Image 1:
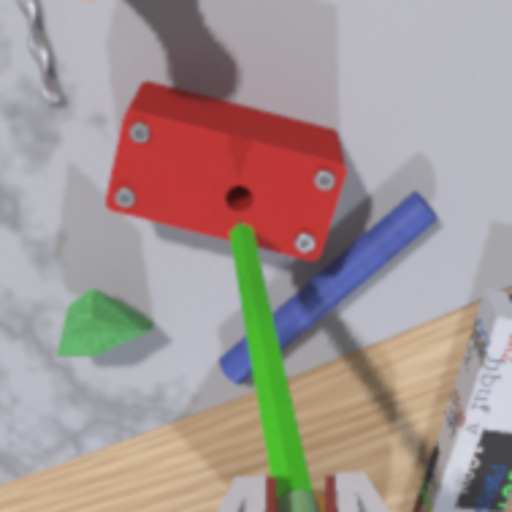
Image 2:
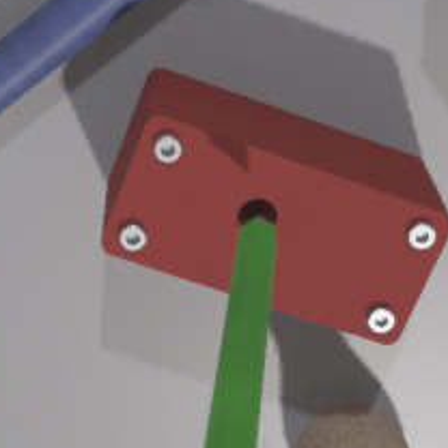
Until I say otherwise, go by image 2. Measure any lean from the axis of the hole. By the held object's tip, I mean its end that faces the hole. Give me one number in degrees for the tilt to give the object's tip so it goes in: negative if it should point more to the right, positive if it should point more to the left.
+6°
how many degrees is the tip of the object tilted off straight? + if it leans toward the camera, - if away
-2°
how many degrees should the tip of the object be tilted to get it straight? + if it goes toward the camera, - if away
+2°
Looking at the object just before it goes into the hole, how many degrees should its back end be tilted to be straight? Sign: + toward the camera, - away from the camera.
-2°
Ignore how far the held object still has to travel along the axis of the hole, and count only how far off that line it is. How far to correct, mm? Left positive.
1 mm
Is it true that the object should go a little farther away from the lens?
Yes
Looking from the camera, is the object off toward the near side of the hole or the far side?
Near side
